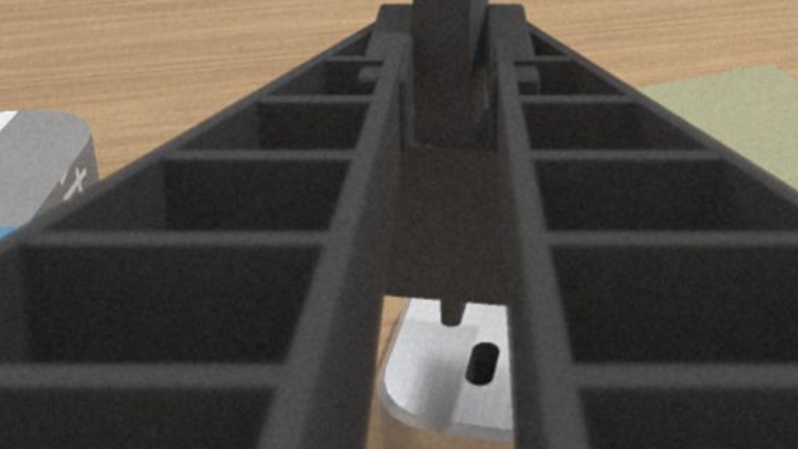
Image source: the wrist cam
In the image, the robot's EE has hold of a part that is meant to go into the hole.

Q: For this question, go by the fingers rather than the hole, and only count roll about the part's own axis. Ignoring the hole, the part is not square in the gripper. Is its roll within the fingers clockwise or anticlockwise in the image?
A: Clockwise

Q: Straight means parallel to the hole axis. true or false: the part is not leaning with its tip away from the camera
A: true

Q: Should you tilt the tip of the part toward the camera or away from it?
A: away

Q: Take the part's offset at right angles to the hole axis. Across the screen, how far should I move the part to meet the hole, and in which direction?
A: 4.7 mm to the right

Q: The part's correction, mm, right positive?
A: 4.7 mm

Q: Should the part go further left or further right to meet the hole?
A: right

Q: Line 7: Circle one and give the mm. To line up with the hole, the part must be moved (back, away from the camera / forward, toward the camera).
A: Forward, toward the camera, 0.9 mm

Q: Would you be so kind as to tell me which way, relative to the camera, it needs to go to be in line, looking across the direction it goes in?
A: Toward the camera

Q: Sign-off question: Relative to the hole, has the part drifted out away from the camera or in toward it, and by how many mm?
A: Out away from the camera, 0.9 mm
